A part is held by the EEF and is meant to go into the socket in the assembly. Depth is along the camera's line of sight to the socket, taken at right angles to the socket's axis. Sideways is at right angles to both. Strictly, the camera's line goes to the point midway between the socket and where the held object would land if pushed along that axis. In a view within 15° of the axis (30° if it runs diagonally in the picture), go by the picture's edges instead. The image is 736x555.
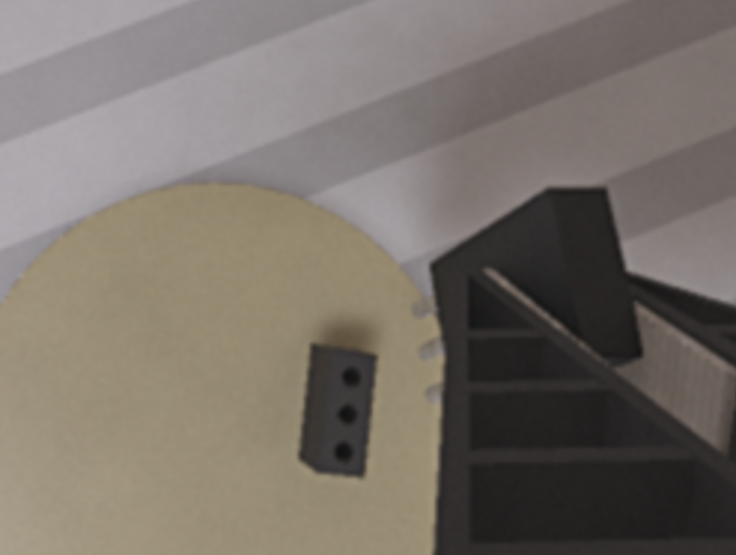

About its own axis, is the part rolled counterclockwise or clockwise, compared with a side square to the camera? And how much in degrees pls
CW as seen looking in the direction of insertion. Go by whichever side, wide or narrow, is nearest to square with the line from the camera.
Clockwise, 22°
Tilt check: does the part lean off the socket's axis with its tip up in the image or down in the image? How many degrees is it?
Down, 19°
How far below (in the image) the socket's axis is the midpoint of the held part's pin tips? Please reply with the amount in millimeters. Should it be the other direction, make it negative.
-11
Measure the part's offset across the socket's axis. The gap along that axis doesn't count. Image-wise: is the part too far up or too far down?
Too far up
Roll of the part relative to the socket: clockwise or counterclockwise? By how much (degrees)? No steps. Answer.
Counterclockwise, 8°
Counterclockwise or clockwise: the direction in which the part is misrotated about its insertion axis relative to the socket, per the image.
counterclockwise
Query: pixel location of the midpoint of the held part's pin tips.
(425, 352)
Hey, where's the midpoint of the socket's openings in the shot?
(348, 414)
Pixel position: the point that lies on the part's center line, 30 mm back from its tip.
(570, 282)
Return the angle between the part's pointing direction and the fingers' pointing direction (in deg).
36°
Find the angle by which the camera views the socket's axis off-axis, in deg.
19°
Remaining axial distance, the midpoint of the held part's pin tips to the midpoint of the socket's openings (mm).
19 mm
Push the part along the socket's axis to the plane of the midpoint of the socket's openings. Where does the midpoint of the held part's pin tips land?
(374, 339)
